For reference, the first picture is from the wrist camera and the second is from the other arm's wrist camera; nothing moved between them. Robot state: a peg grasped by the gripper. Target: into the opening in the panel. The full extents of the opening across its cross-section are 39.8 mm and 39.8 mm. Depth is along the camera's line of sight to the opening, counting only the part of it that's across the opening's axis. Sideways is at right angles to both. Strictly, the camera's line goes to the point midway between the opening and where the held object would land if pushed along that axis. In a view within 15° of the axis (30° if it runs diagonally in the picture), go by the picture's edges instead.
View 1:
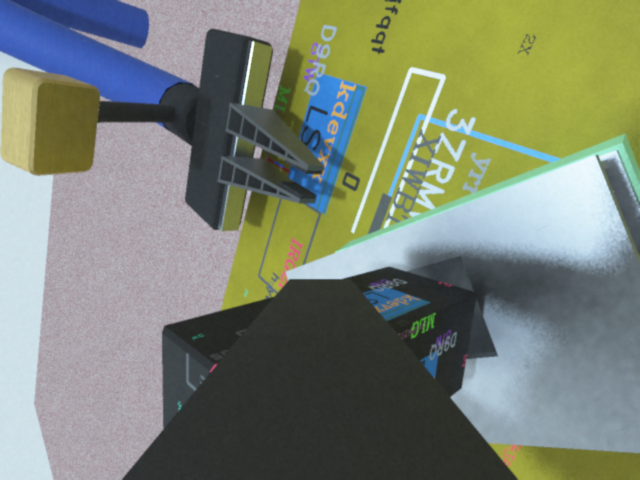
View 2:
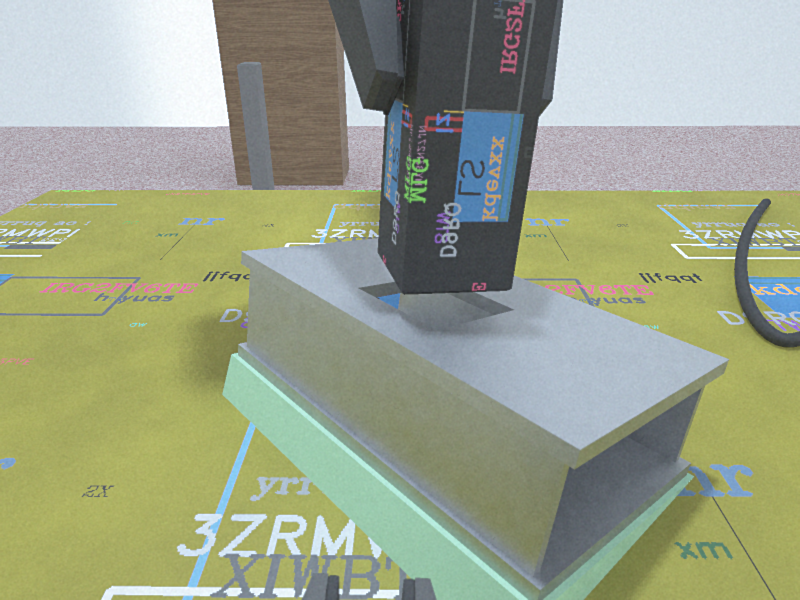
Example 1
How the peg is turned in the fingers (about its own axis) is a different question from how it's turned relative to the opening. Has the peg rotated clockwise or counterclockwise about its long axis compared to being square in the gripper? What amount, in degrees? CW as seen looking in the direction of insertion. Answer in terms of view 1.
0°

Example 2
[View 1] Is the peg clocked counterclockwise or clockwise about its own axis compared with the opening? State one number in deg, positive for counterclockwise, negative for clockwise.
-28

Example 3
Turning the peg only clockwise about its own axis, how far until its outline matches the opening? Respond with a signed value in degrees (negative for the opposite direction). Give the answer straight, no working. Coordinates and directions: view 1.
-28

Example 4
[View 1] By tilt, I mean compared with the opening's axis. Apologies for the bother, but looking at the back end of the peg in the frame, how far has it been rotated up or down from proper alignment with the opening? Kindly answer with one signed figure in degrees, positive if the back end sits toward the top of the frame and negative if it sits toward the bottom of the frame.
+5°

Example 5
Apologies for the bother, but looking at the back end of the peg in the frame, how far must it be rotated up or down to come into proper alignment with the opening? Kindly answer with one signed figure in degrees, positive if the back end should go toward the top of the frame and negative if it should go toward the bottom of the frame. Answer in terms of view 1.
-5°

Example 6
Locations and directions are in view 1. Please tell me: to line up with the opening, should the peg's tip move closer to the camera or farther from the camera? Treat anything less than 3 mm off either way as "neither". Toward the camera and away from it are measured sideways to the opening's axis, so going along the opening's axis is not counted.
neither
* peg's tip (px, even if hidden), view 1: (425, 323)
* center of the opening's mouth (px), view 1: (434, 313)
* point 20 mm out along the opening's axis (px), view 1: (408, 331)
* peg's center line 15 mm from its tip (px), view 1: (403, 333)
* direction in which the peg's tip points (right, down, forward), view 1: [0.70, -0.11, 0.70]
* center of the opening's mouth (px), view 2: (436, 298)
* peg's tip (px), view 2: (440, 272)
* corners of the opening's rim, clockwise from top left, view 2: (357, 287), (435, 274), (514, 309), (437, 330)
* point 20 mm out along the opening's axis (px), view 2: (445, 244)
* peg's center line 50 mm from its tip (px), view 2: (455, 125)
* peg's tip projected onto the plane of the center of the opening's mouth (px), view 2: (436, 297)
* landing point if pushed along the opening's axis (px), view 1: (436, 315)

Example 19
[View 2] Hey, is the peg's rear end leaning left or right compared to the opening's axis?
left

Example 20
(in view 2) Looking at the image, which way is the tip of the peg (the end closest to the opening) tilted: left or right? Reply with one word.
right
